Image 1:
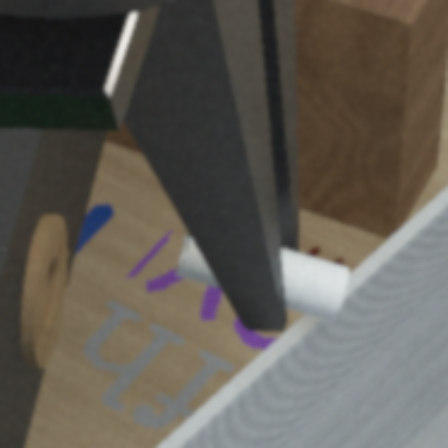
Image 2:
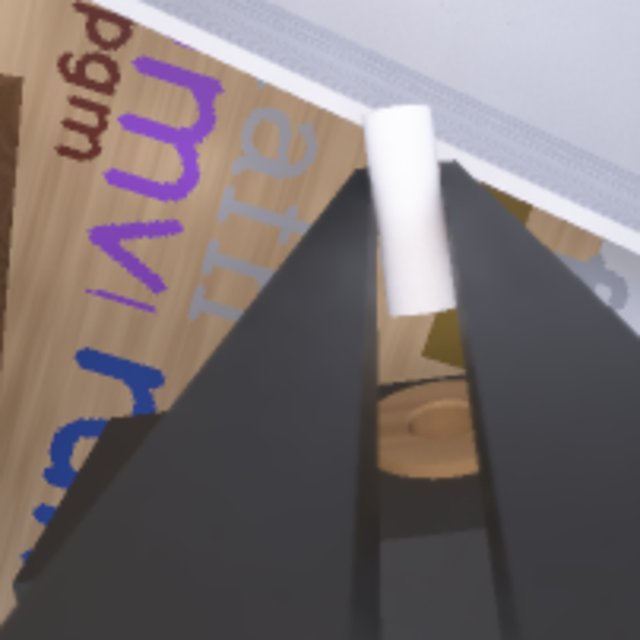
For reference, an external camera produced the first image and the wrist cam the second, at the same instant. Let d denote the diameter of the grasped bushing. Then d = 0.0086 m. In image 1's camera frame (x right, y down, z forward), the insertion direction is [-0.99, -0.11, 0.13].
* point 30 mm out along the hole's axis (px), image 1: (241, 313)
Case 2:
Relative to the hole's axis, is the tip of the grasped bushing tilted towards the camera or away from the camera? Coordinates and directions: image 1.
towards
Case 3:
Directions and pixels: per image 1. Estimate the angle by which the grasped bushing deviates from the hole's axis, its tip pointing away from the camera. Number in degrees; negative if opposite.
-13.1
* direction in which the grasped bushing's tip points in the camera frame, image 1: [-0.95, -0.28, -0.10]
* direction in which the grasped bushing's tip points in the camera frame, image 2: [0.13, 0.99, -0.06]
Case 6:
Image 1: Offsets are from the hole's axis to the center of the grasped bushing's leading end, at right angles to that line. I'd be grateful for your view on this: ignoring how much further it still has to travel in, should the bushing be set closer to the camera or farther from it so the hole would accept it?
farther
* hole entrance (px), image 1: (51, 292)
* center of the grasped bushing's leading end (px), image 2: (423, 310)
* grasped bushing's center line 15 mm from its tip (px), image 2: (406, 188)
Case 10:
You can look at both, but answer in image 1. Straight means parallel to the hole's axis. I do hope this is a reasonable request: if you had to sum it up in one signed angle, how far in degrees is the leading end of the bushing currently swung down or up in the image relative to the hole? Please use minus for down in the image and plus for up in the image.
+10.2°
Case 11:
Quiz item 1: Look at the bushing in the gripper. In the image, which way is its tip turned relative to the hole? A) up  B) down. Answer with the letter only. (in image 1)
A
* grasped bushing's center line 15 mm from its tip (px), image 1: (280, 276)
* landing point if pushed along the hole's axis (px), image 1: (45, 233)
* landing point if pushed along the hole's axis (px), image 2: (445, 469)
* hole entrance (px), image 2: (444, 418)
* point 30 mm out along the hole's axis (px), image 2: (415, 212)
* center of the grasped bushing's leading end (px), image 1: (185, 248)
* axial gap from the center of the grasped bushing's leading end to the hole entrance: 21 mm
